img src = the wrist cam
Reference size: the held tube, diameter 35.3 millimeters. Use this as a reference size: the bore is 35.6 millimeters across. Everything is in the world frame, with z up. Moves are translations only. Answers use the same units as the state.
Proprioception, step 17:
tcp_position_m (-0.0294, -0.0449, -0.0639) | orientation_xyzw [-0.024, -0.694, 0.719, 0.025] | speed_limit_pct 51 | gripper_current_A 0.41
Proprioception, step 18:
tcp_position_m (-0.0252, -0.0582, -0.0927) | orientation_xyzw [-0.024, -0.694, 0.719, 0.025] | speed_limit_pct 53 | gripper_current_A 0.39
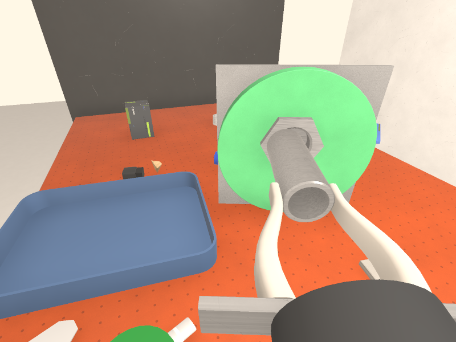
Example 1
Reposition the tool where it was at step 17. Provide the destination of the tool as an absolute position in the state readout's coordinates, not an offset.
(-0.0294, -0.0449, -0.0639)
